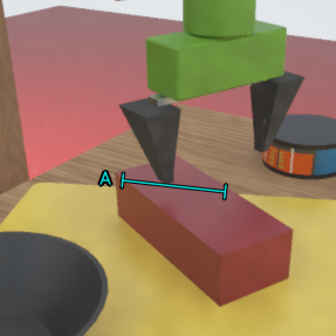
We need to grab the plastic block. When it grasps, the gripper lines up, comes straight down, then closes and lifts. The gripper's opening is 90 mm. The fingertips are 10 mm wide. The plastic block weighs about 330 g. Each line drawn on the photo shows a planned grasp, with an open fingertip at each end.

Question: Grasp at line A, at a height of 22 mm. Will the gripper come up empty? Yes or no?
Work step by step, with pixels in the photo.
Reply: Open fingertips: (122, 180) and (225, 191)
Way in: clear.
The fingers overlap it by 19 mm from their tips.
They meet a corner or a slope.
That's too steep for friction to hold.
Answer: Yes
